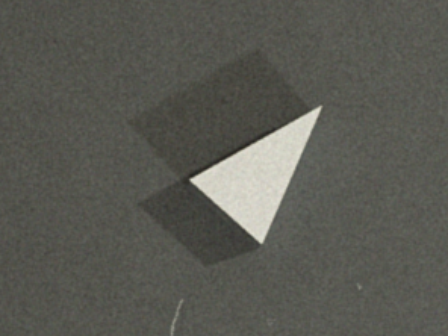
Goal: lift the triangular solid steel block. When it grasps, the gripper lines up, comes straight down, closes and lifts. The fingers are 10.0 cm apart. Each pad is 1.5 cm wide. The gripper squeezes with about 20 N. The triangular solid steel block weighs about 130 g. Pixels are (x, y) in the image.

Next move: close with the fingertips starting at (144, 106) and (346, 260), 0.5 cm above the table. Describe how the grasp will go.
It's held firmly, and lifts cleanly.
